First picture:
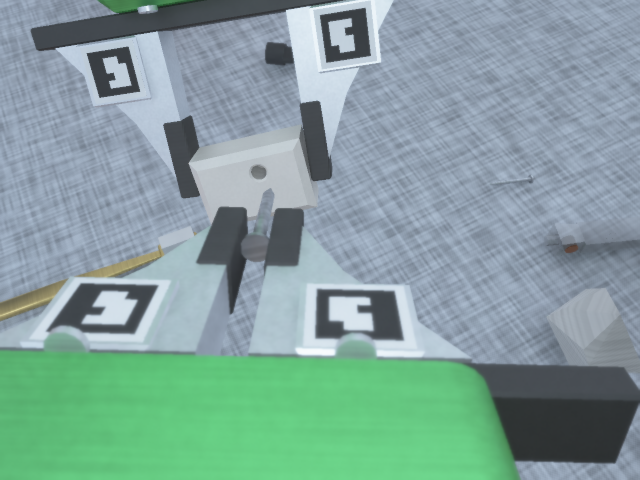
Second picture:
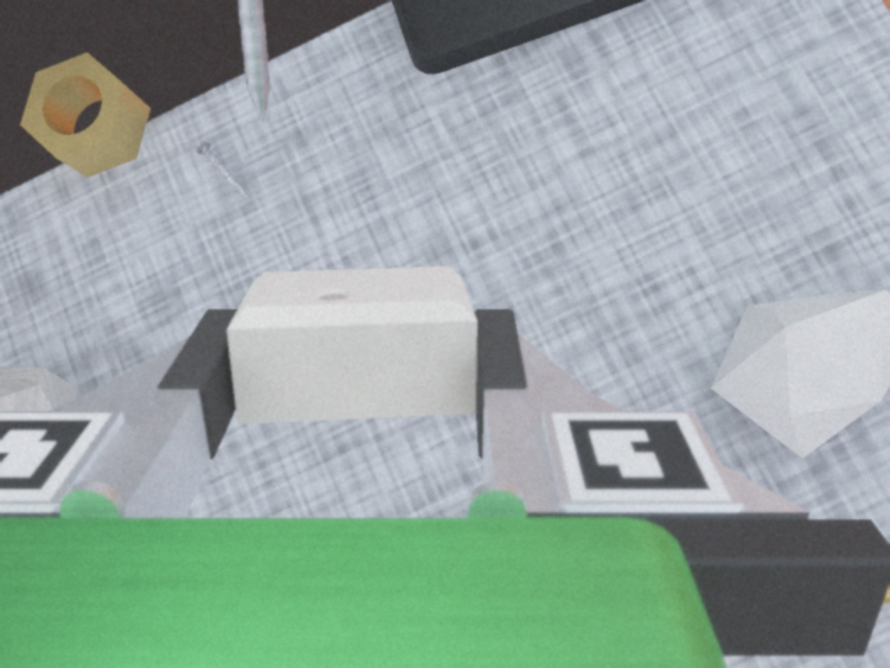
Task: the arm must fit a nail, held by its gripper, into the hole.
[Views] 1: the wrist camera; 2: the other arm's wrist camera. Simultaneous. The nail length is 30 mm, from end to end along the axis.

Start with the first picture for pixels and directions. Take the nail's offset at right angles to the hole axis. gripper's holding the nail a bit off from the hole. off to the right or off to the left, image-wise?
to the right
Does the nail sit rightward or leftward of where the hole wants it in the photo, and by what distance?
Rightward, 4.1 mm
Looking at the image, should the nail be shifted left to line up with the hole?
Yes
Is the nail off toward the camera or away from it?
toward
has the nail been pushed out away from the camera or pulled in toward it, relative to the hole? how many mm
pulled in toward the camera, 6.7 mm
